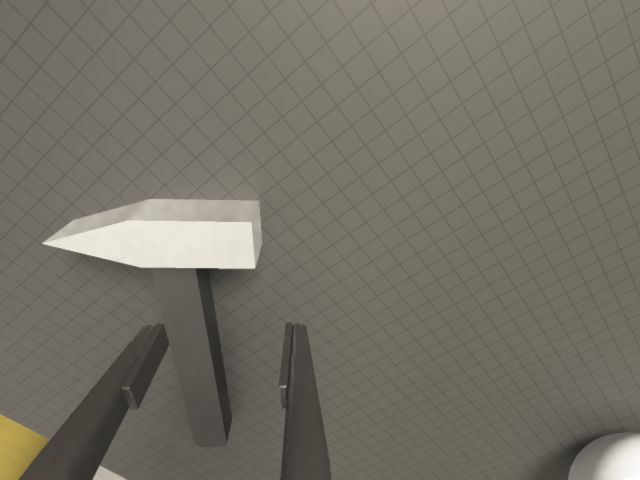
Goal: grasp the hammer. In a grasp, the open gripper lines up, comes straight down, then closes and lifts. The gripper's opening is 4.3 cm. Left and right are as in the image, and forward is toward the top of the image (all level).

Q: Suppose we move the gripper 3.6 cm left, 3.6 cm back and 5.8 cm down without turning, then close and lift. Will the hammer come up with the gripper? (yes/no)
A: yes
